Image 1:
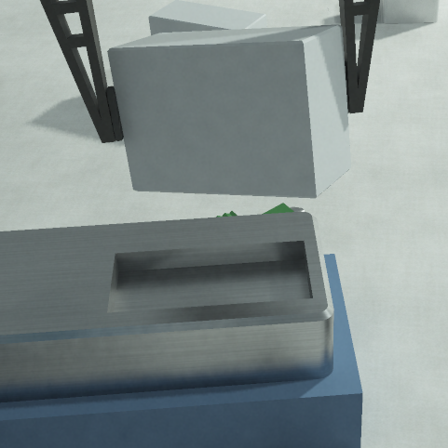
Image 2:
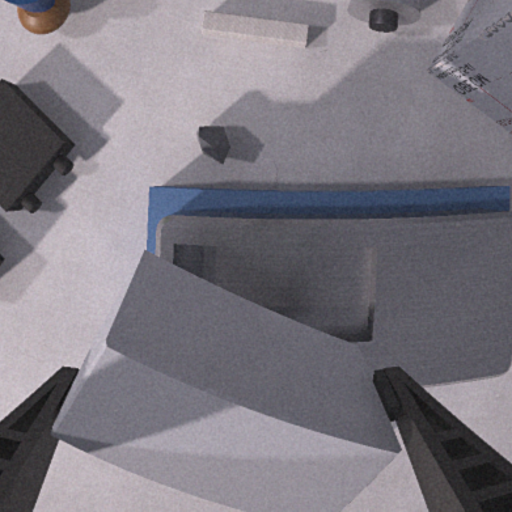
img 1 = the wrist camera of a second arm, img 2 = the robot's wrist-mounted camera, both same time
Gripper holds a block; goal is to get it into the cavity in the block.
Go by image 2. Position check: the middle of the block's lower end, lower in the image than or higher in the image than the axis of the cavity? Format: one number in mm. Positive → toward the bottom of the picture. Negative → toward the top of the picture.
5.5
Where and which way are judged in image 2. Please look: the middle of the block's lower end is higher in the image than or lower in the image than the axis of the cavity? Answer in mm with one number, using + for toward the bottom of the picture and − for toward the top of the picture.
5.5
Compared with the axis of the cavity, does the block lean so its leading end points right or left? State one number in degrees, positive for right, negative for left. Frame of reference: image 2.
-2.3
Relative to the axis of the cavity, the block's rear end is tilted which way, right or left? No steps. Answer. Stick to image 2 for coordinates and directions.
right
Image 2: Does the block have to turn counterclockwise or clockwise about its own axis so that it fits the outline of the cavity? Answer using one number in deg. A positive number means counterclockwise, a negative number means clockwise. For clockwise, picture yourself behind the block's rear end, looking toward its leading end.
27.0
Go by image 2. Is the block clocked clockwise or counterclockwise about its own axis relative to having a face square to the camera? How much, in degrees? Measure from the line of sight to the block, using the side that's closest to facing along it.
28.0° clockwise
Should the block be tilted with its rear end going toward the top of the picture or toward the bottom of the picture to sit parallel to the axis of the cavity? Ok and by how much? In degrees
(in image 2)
14.6° up
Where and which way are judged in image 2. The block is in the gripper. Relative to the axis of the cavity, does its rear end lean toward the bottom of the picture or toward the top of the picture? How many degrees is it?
14.6° down
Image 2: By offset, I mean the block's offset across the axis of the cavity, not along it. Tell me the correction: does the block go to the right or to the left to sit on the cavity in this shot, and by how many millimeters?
To the right, 12.6 millimeters
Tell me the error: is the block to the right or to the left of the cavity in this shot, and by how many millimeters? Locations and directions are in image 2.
To the left, 12.6 millimeters
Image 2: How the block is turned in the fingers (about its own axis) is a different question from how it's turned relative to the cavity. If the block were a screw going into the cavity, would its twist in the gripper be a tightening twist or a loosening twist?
It would be a tightening twist of 28.7 degrees.
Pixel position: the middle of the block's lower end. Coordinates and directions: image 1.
(242, 180)
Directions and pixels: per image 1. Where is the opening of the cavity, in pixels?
(210, 274)
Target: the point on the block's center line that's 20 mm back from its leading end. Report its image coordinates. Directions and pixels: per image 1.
(233, 113)
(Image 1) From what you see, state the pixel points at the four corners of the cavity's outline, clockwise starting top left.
(115, 253), (303, 240), (313, 298), (107, 312)
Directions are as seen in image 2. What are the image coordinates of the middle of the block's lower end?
(228, 343)
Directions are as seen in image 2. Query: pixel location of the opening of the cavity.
(274, 296)
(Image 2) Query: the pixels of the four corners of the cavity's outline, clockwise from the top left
(173, 243), (377, 247), (372, 341), (170, 338)
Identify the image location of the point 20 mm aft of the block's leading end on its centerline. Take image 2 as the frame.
(227, 391)
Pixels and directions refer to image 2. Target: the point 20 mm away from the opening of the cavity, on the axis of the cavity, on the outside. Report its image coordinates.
(277, 313)
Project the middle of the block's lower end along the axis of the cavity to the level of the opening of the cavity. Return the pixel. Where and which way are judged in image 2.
(233, 313)
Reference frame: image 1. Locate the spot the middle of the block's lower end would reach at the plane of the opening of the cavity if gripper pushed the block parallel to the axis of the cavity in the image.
(248, 261)
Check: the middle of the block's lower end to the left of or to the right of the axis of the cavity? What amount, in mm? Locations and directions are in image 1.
12.5 mm right
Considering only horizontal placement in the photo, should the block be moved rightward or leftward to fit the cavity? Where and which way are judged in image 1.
It should be moved leftward.
